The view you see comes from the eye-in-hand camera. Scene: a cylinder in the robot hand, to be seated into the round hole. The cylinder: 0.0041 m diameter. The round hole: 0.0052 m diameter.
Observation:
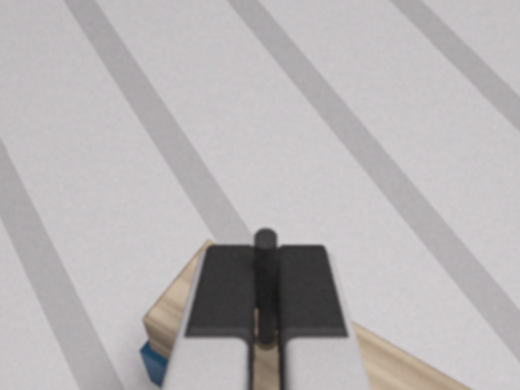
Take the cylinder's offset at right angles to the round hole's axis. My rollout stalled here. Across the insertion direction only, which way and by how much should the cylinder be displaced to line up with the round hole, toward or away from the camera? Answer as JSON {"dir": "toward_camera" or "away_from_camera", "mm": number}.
{"dir": "away_from_camera", "mm": 1.4}
